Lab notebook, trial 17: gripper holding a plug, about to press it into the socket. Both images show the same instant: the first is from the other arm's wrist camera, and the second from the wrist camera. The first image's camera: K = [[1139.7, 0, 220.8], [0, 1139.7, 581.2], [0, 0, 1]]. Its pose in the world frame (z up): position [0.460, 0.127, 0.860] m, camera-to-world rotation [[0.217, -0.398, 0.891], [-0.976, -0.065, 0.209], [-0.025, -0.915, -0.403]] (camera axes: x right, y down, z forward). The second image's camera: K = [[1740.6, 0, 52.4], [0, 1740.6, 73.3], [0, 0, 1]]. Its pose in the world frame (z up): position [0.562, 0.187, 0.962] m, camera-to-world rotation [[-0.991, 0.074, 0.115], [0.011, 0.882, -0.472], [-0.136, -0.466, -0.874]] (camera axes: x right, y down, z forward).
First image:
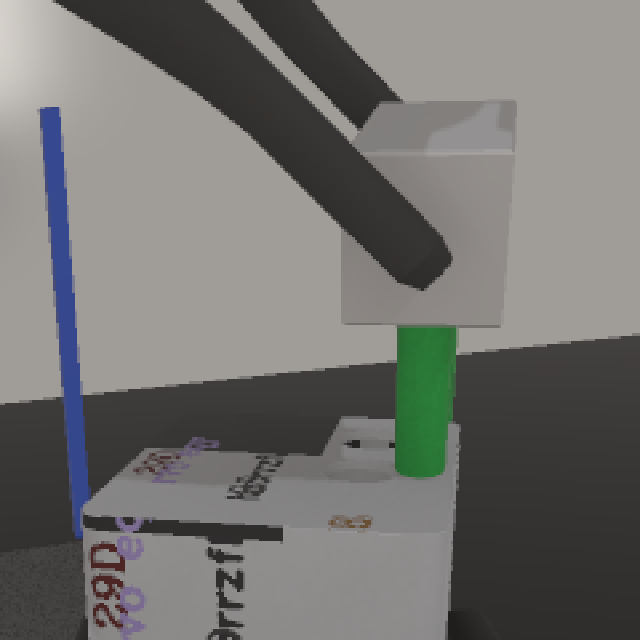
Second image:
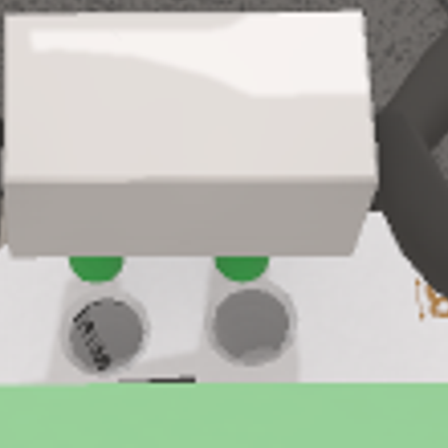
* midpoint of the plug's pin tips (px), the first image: [424, 441]
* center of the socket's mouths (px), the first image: [366, 454]
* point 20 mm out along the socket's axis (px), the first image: [373, 245]
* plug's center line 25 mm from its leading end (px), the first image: [435, 176]
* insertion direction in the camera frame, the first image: [0.01, 0.93, 0.37]
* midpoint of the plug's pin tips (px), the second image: [168, 256]
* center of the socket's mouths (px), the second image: [177, 326]
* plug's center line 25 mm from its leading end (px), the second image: [184, 121]
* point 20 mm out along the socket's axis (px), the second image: [145, 232]
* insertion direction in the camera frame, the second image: [0.18, 0.47, 0.87]
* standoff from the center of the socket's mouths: 1.5 mm
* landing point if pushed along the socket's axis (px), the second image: [170, 262]
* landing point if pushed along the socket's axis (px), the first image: [423, 456]
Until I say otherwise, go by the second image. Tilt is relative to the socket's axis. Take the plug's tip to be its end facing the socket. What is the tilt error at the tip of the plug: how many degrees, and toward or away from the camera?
2.6° away from the camera
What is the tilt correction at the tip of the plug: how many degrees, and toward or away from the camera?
2.6° toward the camera
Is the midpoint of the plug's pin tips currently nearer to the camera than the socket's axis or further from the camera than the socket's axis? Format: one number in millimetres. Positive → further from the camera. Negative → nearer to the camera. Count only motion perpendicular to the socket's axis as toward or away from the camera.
5.5
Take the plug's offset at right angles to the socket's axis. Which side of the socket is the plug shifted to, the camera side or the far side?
The far side, 5.5 mm.
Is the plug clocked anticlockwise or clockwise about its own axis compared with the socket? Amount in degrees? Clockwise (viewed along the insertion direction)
clockwise, 0.6°
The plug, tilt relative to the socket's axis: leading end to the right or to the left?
left
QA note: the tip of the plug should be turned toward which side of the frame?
Right
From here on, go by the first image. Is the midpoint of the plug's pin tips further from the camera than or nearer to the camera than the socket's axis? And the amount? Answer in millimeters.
nearer, 0.1 mm
